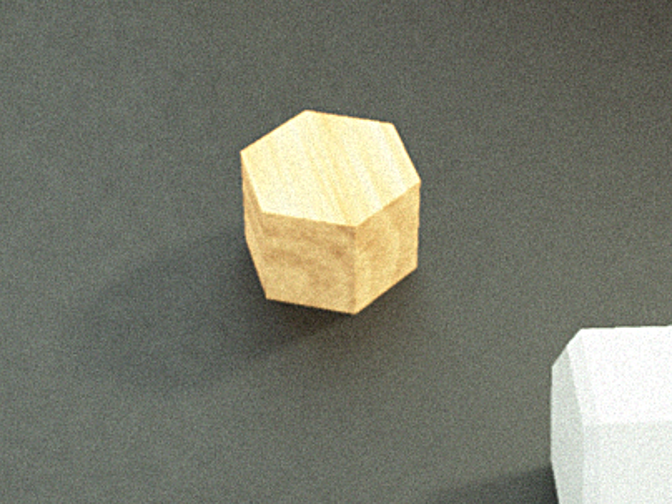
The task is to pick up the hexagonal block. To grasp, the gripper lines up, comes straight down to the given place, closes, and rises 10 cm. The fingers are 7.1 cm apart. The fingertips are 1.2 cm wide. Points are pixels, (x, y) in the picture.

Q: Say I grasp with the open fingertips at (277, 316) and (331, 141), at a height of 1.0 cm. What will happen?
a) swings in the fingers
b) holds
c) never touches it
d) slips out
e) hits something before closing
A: b
